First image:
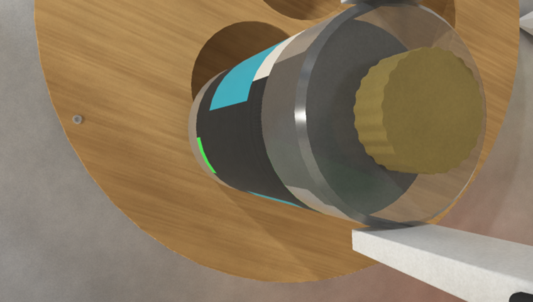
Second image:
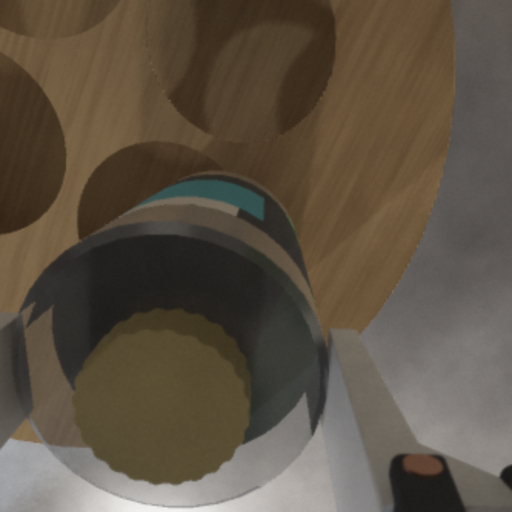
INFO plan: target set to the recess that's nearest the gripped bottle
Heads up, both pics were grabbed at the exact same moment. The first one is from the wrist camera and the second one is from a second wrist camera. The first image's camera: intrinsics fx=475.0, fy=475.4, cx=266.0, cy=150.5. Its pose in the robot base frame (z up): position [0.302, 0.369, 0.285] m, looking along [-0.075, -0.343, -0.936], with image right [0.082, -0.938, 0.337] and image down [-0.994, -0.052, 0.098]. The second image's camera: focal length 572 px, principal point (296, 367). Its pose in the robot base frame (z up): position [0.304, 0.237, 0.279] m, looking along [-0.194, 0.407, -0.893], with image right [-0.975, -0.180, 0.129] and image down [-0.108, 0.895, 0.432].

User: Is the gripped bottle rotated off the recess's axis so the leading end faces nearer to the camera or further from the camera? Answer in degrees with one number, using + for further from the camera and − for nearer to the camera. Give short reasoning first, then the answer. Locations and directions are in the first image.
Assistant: If it were straight, the gripped bottle would be seen about 18° from end-on
It's seen about 20° from end-on
Its rear end leans 20 - 18 = 2° further from the camera, so its leading end points nearer to the camera
So: -2
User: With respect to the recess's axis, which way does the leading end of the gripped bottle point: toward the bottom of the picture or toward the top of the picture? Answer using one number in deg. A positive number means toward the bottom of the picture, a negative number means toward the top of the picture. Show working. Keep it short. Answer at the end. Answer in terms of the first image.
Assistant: Leading end at (247, 128)
50 mm back along its center line: (288, 125)
If it were straight, that would be at (283, 135)
The difference has a component of 10.6 px toward the top of the picture
At about 2.41 px/mm, that's 10.6 / 2.41 = 4.4 mm
Its rear end leans asin(4.4 / 50) = 5° that way, so its leading end points toward the bottom of the picture
So: 5
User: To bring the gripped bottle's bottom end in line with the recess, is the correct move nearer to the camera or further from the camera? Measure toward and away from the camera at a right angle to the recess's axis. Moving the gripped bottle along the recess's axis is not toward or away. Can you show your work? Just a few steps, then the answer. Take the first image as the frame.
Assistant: The first image: leading end at (247, 128), recess at (254, 86)
The second image: leading end at (220, 253), recess at (165, 231)
Let g be the gap along the axis, d the offset away from the first image's camera, and s the offset downward in the first image
s ≈ 22.0 mm
In the first image it looks -5.6 mm out along the axis: 0.32 g + 0.94 d - 0.13 s = -5.6
In the second image it looks 0.1 mm out along the axis: 0.23 g - 0.94 d - 0.27 s = 0.1
Solving: g = 6.0 mm, d = -5.0 mm
So: Further
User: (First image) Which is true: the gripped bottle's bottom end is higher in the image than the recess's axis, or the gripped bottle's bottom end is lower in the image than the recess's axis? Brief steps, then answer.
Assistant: Leading end at (247, 128), recess at (254, 86)
Gap along the axis ≈ 6.1 mm
Pushed straight in, it lands at (244, 128)
Its miss has a component of 42.2 px toward the bottom of the picture
Scale that way ≈ 1.91 px/mm
Offset = 42.2 / 1.91 = 22.1 mm
So: Lower
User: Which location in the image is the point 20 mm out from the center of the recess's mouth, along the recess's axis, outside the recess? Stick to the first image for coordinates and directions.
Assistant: (267, 85)
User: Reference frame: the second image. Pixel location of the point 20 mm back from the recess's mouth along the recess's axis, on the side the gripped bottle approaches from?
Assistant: (161, 243)
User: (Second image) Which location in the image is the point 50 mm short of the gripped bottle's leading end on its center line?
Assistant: (208, 285)
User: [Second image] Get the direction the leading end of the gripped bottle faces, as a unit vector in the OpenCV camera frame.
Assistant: [-0.05, -0.39, 0.92]
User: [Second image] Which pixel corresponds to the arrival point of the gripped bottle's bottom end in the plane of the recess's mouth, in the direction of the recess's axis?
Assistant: (219, 249)
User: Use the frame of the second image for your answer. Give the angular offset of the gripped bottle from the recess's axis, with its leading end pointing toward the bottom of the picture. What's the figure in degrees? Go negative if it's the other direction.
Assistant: 3
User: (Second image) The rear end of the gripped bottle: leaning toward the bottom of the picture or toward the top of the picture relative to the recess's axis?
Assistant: Up
